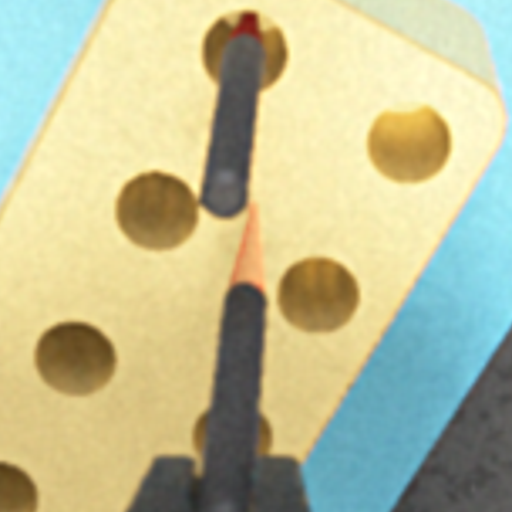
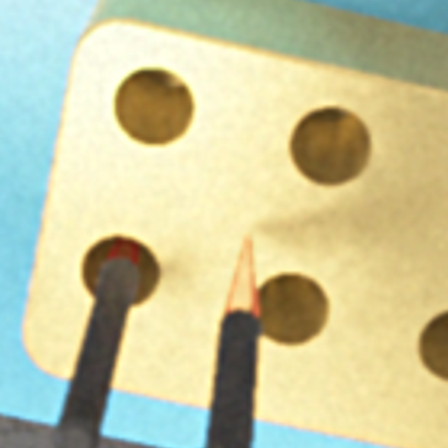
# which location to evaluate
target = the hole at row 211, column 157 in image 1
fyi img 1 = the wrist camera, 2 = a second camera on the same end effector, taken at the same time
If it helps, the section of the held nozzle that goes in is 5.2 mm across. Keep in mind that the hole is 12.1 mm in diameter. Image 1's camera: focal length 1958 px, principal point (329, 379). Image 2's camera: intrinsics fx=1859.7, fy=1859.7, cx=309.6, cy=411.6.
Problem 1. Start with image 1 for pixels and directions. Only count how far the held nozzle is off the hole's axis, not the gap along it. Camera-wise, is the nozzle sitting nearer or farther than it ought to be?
nearer

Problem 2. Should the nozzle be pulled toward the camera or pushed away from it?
pushed

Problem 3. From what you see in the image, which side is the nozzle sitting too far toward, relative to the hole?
The right

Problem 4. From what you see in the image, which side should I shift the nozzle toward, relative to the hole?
The left
